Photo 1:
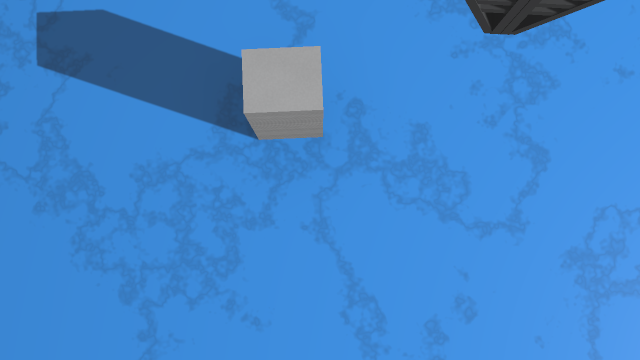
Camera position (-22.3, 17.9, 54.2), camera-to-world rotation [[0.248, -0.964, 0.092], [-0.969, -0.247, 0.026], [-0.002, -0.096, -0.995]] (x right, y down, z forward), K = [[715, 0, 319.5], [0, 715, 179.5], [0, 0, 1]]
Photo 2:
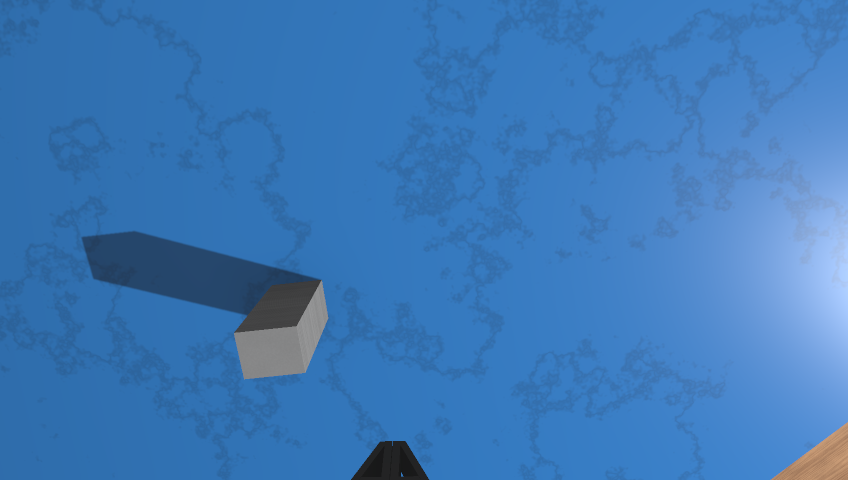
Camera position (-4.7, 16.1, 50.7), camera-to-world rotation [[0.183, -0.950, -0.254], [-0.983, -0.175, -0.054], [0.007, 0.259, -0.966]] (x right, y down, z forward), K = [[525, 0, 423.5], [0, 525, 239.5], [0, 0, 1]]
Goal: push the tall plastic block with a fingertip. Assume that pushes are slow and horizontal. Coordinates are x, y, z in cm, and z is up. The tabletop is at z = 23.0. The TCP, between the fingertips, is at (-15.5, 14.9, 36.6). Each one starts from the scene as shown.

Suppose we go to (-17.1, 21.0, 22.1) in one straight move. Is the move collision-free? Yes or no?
No

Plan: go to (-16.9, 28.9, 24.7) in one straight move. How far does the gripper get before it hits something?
All the way

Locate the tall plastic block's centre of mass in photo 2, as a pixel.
(286, 324)
